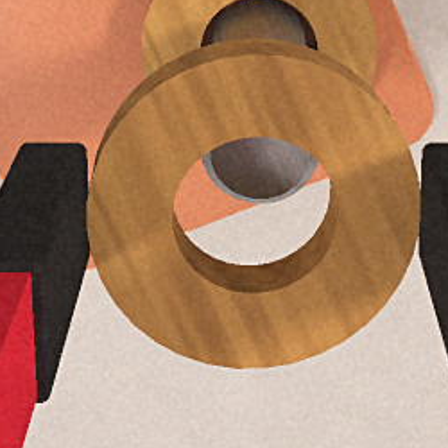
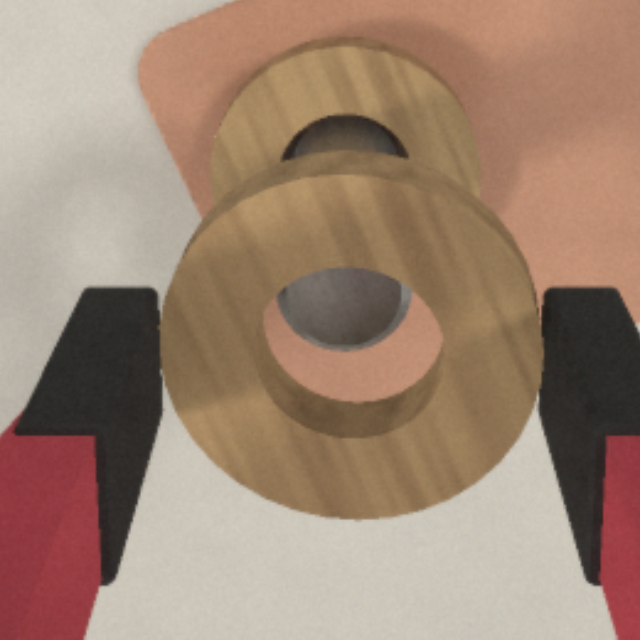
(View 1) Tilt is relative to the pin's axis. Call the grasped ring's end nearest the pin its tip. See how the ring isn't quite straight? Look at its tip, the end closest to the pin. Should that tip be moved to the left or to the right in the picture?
Right
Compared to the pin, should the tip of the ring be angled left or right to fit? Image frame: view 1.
Right.
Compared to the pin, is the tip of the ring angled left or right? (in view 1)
Left.
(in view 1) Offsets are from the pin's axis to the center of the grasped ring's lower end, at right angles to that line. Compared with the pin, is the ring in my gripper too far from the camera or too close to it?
It's too far from the camera.
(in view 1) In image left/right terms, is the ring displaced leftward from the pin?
Yes
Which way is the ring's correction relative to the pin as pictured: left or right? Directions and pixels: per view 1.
Right
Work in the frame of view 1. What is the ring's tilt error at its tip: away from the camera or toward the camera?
The tip is off by 3° away from the camera.
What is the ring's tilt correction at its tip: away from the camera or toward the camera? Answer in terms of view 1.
The tip needs 3° toward the camera.
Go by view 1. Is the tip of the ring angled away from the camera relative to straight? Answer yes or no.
yes
